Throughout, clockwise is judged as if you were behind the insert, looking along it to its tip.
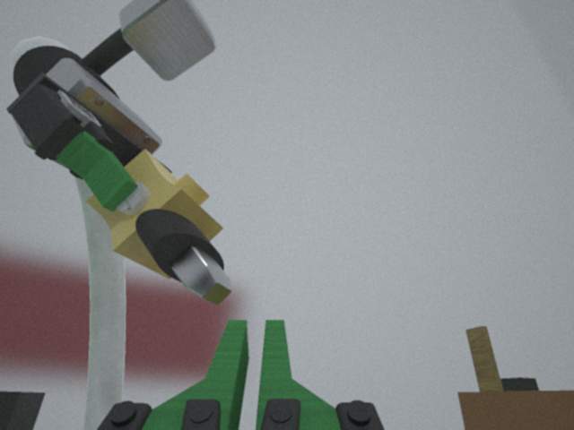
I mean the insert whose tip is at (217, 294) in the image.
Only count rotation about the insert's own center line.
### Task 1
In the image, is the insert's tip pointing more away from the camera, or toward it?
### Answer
Toward
